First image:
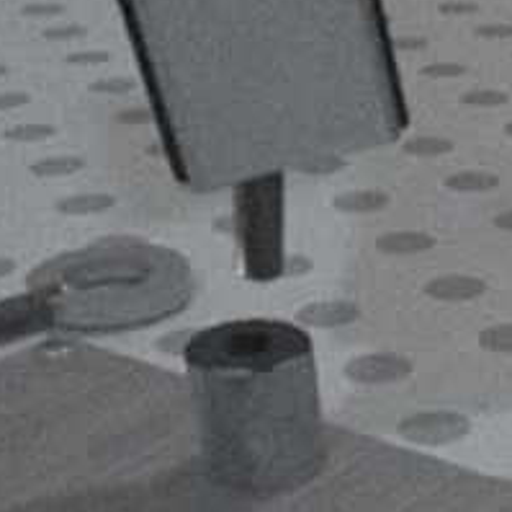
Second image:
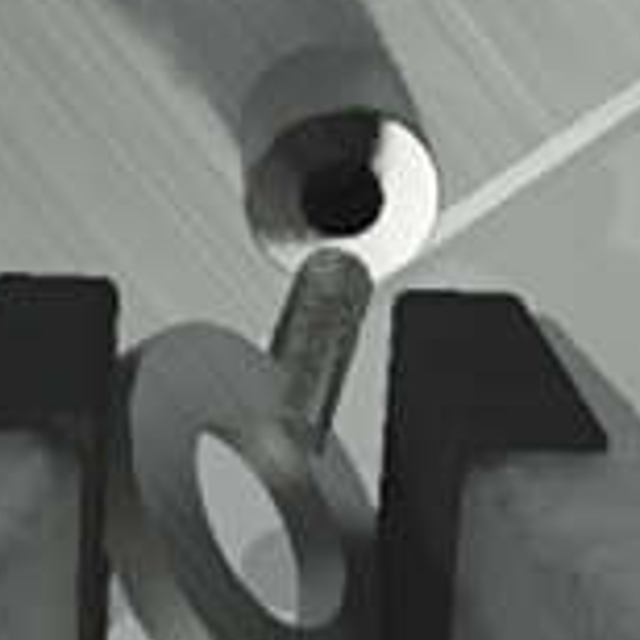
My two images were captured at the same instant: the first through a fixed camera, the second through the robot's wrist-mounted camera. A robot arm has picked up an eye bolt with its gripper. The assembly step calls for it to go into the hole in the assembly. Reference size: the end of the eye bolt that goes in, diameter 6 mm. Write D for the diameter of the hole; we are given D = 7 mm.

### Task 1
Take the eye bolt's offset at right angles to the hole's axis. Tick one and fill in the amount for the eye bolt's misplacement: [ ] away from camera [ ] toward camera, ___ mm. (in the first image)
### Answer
Toward camera, 0.9 mm
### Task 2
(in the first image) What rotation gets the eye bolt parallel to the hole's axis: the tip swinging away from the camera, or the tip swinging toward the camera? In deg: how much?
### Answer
13° toward
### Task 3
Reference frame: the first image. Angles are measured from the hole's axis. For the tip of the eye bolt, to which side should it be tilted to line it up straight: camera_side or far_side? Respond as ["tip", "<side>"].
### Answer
["tip", "camera_side"]
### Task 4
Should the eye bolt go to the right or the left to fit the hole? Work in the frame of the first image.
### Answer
It should go to the left.
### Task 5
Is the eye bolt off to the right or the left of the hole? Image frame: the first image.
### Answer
It's off to the right.
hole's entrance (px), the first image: (247, 343)
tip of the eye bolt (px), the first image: (258, 269)
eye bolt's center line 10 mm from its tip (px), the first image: (259, 197)
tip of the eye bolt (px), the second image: (335, 279)
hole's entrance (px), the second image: (342, 199)
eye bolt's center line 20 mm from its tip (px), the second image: (284, 428)
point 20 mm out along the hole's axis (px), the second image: (365, 309)
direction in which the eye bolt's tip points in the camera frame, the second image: [0.26, -0.46, 0.85]
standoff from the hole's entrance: 0.0097 m
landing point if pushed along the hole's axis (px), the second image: (326, 228)
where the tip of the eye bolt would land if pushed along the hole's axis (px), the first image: (269, 344)
